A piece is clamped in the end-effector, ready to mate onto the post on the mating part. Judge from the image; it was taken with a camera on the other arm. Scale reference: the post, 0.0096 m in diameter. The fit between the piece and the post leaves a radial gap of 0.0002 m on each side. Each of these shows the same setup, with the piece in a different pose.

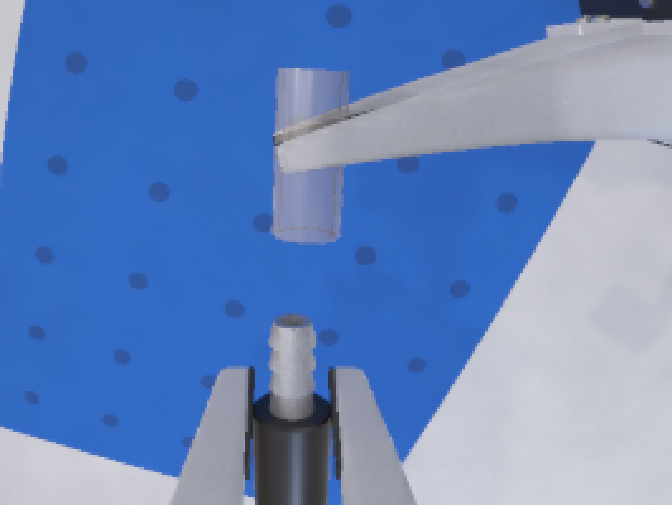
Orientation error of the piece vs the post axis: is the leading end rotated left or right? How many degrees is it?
left, 2 degrees
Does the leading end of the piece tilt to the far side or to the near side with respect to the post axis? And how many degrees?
near side, 2 degrees
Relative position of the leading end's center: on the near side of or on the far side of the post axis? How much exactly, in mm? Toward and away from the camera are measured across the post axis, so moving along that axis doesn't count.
0 mm
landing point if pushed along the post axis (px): (304, 320)
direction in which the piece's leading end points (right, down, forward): [-0.04, 0.88, 0.48]
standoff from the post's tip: 18 mm

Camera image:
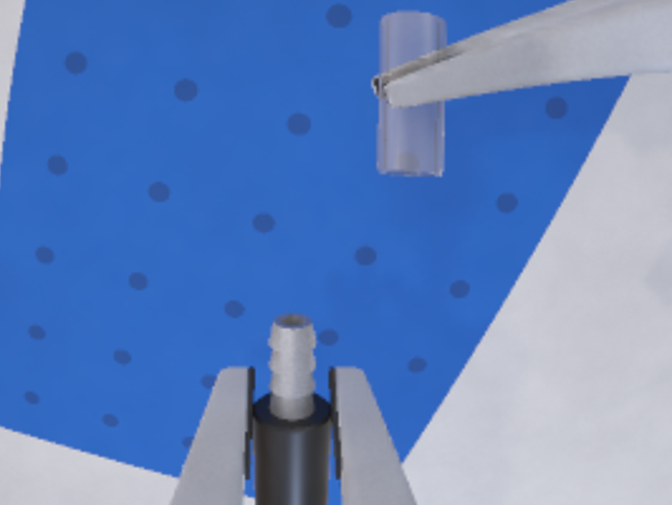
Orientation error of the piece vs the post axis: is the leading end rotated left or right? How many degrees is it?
0 degrees
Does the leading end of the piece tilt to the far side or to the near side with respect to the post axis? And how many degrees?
near side, 16 degrees
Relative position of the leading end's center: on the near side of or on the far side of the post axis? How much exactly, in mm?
far side, 8 mm
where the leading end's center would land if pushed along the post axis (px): (399, 310)
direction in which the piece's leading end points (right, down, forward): [-0.03, 0.96, 0.26]
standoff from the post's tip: 29 mm

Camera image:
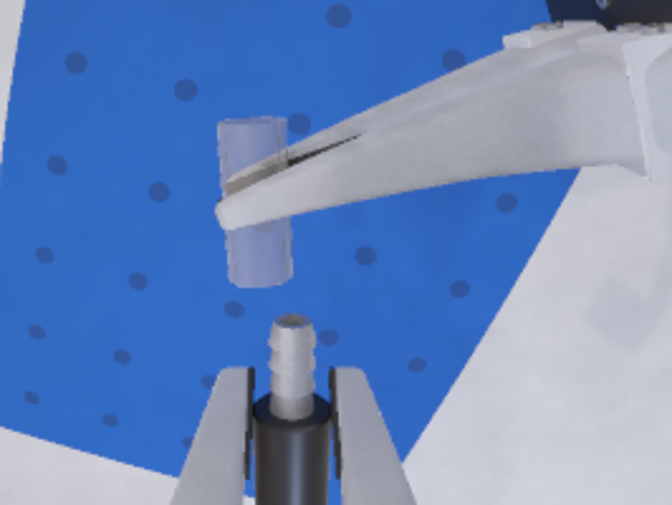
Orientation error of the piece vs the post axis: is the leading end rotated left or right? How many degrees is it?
right, 3 degrees
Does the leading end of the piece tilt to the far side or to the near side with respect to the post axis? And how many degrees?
0 degrees
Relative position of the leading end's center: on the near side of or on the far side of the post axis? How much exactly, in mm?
far side, 4 mm
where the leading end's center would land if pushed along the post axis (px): (261, 313)
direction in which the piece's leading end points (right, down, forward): [0.05, 0.86, 0.52]
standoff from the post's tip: 8 mm

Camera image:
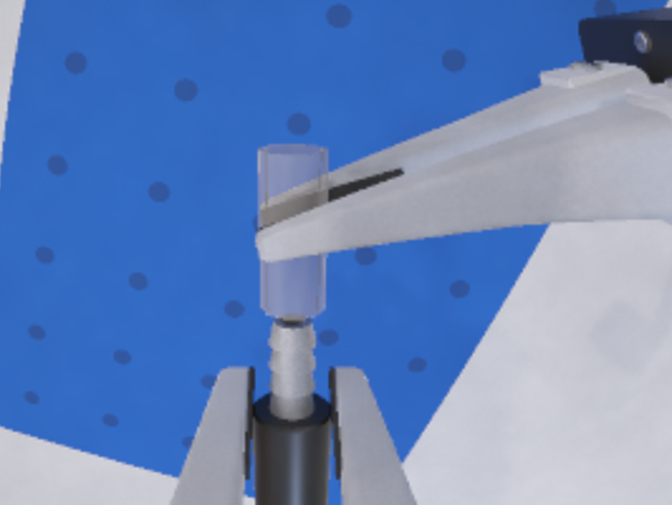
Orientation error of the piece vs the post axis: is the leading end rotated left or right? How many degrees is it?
0 degrees
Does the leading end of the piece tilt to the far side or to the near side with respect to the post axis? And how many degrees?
0 degrees
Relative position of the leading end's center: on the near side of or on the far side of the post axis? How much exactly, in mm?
0 mm
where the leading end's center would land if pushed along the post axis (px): (292, 320)
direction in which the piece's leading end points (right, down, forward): [0.00, 0.86, 0.51]
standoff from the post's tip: 3 mm

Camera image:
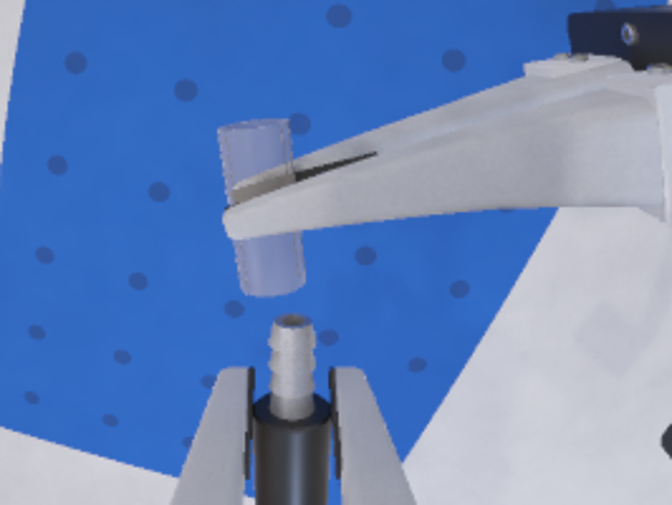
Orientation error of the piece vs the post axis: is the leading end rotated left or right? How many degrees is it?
right, 6 degrees
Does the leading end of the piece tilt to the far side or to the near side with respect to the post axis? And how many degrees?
0 degrees
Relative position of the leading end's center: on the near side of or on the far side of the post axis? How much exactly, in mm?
0 mm
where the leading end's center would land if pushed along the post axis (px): (273, 321)
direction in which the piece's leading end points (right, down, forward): [0.11, 0.85, 0.52]
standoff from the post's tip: 8 mm

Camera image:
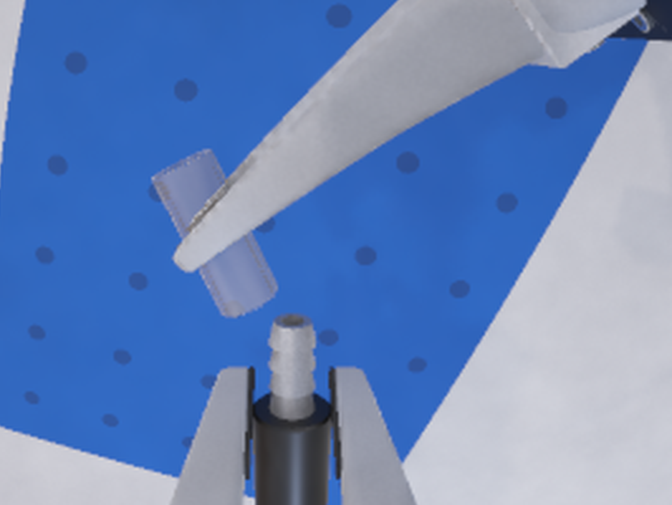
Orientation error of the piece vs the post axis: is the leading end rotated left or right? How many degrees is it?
right, 24 degrees
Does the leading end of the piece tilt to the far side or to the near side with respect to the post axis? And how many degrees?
near side, 1 degree
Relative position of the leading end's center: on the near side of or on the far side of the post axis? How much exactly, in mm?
far side, 4 mm
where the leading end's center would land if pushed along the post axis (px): (250, 312)
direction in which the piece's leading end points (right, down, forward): [0.40, 0.79, 0.46]
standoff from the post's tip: 3 mm

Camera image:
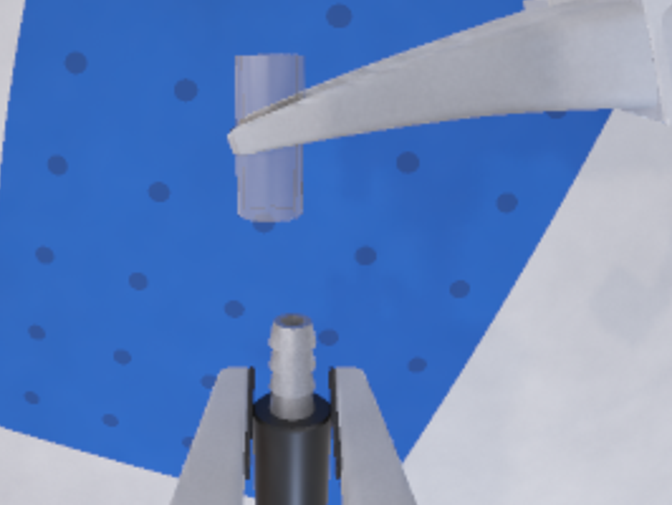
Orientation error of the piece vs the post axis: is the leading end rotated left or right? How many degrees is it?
0 degrees
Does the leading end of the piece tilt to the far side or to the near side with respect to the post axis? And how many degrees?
0 degrees
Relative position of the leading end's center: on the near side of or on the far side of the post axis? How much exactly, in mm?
far side, 7 mm
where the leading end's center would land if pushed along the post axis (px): (271, 307)
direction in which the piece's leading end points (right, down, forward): [0.00, 0.86, 0.51]
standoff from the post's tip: 20 mm

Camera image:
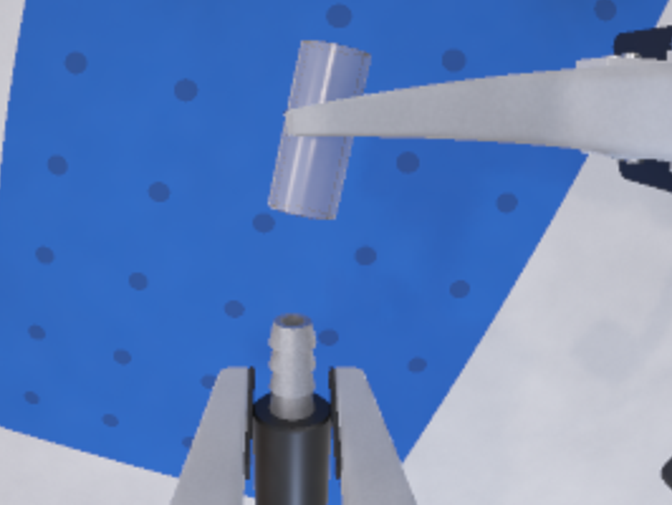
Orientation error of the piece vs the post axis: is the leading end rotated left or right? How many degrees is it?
left, 11 degrees
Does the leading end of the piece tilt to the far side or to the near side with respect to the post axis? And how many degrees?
near side, 6 degrees
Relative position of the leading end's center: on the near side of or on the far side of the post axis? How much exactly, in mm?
0 mm
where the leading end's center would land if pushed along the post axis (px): (300, 320)
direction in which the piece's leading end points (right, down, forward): [-0.19, 0.89, 0.42]
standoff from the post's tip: 22 mm
